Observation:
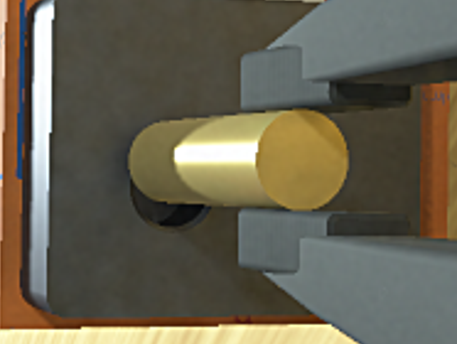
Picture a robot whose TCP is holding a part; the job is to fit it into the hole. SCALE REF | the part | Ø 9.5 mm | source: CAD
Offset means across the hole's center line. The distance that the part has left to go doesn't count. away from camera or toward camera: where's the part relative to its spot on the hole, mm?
toward camera, 2 mm
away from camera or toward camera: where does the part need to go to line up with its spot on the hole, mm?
away from camera, 2 mm
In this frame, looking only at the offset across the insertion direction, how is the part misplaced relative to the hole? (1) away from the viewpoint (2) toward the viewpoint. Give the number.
2
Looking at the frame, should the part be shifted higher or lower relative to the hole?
Lower
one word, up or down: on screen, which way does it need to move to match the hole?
down
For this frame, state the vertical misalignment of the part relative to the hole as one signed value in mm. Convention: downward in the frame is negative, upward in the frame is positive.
+3 mm
